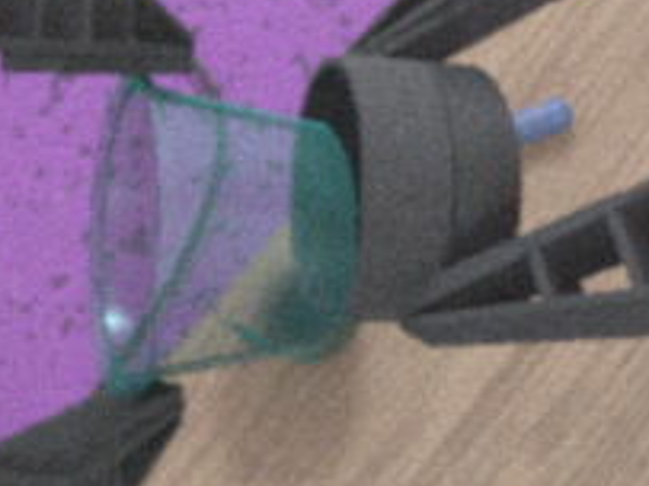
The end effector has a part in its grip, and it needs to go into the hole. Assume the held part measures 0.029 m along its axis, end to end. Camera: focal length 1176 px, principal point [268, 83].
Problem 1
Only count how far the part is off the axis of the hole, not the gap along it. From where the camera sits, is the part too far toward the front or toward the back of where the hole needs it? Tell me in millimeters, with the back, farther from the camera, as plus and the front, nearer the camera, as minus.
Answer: -3 mm
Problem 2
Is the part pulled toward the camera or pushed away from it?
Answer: pulled
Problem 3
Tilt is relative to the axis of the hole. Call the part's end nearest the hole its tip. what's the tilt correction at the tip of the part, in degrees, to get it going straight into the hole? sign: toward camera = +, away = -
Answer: +6°
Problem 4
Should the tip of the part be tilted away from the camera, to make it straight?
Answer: No
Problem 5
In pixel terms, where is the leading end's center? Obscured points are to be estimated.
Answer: [311, 235]
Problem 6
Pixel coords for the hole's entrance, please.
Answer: [323, 187]
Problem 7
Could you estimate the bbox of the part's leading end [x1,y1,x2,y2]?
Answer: [273, 123, 356, 349]
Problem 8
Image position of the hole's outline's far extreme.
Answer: [292, 188]
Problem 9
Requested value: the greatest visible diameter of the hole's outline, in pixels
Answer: 246 px
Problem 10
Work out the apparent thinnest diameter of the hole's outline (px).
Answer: 69 px
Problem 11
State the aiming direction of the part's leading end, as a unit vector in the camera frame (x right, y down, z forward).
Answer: [0.94, 0.06, 0.33]
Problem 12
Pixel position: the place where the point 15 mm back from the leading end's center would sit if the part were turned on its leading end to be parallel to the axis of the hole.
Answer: [213, 232]
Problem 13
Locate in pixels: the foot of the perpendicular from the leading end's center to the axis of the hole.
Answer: [307, 186]
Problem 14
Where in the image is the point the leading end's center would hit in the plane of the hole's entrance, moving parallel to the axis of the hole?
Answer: [327, 235]
